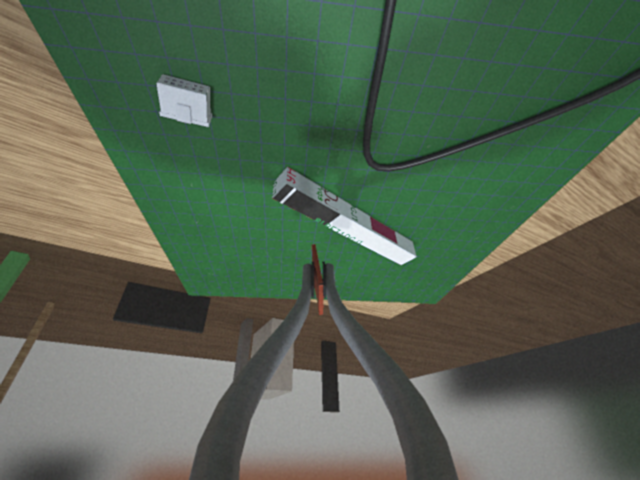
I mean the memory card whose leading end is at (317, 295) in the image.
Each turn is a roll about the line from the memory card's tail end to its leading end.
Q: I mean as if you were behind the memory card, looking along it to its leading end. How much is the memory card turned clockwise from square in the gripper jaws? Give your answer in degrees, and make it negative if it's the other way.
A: -8
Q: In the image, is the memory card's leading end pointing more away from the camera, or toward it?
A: Away
